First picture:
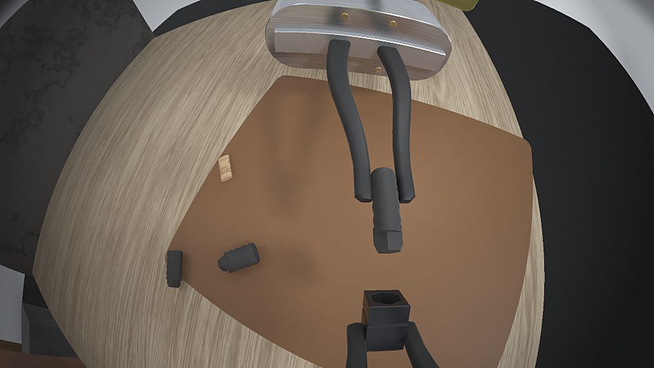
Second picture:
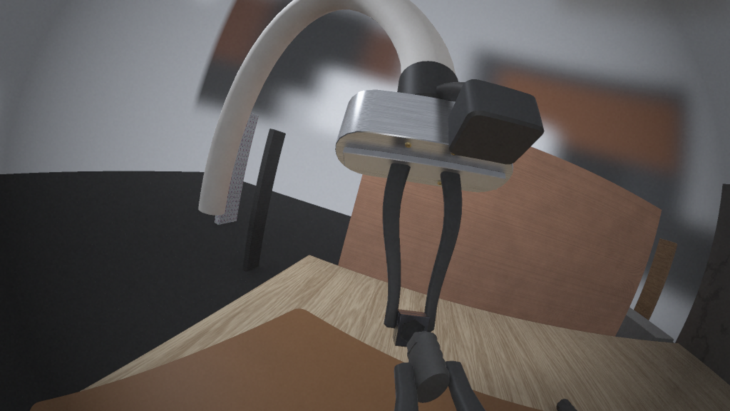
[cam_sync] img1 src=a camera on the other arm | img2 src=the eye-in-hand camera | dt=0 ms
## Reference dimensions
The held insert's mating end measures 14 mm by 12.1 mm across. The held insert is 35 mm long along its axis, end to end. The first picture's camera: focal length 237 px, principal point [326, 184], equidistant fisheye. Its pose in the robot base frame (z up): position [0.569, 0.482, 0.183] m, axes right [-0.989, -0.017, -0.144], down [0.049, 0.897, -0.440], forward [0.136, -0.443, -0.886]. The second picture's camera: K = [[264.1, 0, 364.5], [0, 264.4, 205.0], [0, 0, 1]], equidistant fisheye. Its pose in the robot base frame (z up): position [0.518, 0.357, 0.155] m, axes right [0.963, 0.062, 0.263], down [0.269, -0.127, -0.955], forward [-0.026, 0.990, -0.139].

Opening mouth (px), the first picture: [385, 297]
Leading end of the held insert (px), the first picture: [389, 252]
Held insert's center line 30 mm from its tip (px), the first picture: [384, 186]
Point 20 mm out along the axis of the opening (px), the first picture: [389, 254]
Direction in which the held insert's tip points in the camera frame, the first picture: [-0.01, 0.91, -0.42]
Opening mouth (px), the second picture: [412, 332]
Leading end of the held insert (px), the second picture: [420, 339]
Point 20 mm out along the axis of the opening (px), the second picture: [418, 340]
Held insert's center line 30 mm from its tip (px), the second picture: [429, 380]
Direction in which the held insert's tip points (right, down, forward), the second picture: [0.05, -0.10, 0.99]
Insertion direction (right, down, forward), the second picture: [0.04, 0.26, 0.97]
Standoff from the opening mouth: 21.0 mm
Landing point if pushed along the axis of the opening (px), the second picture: [414, 330]
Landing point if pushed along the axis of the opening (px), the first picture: [384, 298]

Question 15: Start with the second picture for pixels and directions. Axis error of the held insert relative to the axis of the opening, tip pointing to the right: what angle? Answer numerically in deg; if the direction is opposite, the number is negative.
1

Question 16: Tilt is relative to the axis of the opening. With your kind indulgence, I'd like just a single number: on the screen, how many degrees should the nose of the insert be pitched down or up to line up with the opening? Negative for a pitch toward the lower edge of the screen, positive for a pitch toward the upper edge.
-21°

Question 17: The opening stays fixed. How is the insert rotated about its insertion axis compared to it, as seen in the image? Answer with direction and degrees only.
clockwise 17 degrees

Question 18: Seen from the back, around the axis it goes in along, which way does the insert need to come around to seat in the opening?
Counterclockwise
